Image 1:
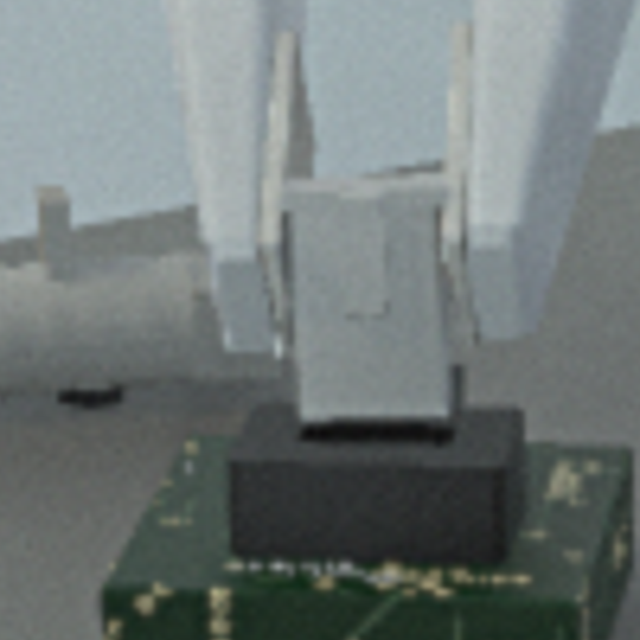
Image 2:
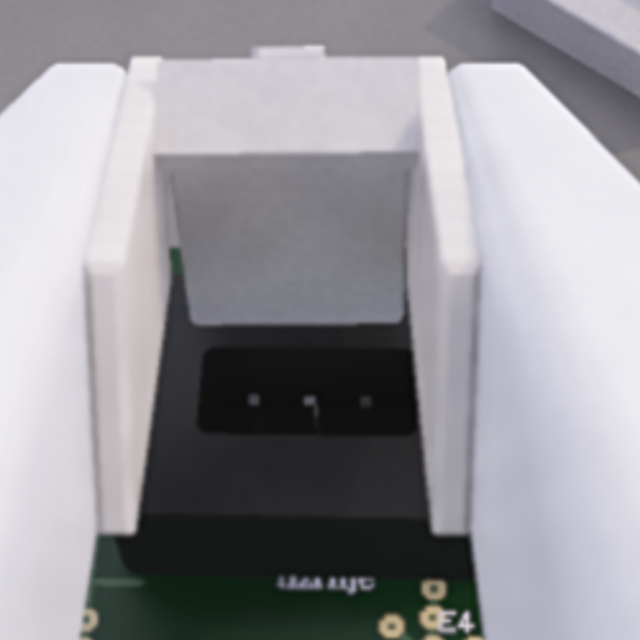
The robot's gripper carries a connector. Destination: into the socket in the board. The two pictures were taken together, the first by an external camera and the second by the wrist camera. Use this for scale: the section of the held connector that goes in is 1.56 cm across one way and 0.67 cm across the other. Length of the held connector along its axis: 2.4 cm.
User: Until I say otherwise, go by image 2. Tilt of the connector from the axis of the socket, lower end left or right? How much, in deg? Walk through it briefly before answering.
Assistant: Lower end at [296, 285]
20 mm back along its center line: [289, 140]
If it were straight, that would be at [277, 122]
The difference has a component of 10.1 px right
At about 15.18 px/mm, that's 10.1 / 15.18 = 0.7 mm
Its upper end leans asin(0.7 / 20) = 2° that way, so its lower end points left
=> 2° left

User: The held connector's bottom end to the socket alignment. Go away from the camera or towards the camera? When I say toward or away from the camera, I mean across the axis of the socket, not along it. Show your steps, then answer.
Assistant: Image 2: lower end at [296, 285], socket at [308, 390]
Image 1: lower end at [376, 411], socket at [377, 433]
Let g be the gap along the axis, d the offset away from image 2's camera, and s the offset to the right in image 2
s ≈ 0.0 mm
In image 2 it looks 7.8 mm out along the axis: 0.49 g + 0.87 d = 7.8
In image 1 it looks 2.3 mm out along the axis: 0.95 g - 0.31 d = 2.3
Solving: g = 4.5 mm, d = 6.4 mm
=> Towards

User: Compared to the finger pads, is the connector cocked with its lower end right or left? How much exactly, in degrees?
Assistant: 1° right

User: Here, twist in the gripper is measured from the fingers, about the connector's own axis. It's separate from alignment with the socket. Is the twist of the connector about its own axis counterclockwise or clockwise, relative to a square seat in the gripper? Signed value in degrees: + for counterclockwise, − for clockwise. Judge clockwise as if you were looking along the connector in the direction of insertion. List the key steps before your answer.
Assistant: Across its lower end, its midline runs from [191, 286] to [401, 284]
Square in the fingers, that would run from [191, 286] to [401, 284]
So it's rolled about 0°
=> 0

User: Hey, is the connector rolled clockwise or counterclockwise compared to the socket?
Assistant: Counterclockwise

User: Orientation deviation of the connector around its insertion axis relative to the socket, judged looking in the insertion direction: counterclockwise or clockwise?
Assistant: counterclockwise
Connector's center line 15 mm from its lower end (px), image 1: [368, 269]
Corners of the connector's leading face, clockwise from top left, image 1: [305, 406], [453, 401], [448, 417], [298, 421]
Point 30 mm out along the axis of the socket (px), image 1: [371, 157]
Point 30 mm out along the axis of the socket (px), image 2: [280, 151]
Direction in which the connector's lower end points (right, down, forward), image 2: [0.02, 0.52, 0.85]
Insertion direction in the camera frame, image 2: [0.06, 0.58, 0.81]
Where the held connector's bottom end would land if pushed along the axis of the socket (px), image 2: [300, 317]
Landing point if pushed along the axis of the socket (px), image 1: [377, 452]

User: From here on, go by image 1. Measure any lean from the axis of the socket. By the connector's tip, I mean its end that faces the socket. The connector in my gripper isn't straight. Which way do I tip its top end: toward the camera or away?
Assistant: Toward the camera.

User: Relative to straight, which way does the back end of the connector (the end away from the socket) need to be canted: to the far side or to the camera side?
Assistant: Camera side
